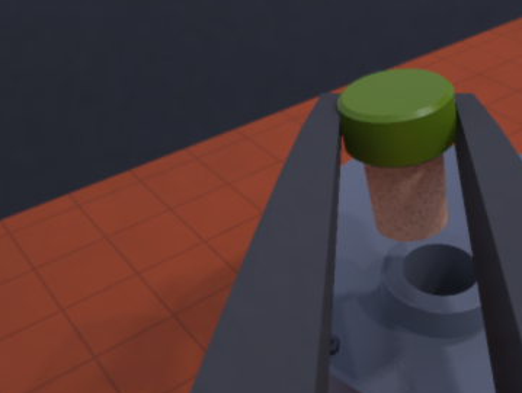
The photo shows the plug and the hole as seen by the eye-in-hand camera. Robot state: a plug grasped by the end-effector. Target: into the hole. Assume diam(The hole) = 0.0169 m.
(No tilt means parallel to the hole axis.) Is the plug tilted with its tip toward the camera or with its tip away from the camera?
It's tilted 2° with its tip toward the camera.

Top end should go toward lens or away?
toward

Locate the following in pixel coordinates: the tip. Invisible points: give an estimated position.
[411, 219]

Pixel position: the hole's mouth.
[440, 268]

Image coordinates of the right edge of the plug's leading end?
[447, 217]

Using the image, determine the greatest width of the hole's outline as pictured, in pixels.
77

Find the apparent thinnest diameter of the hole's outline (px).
52

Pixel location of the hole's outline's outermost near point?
[439, 295]

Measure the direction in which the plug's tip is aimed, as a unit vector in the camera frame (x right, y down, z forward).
[0.13, 0.89, 0.43]

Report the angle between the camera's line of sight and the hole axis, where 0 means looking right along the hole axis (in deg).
49

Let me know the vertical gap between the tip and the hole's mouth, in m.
0.013

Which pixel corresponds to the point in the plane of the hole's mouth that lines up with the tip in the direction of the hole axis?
[409, 266]
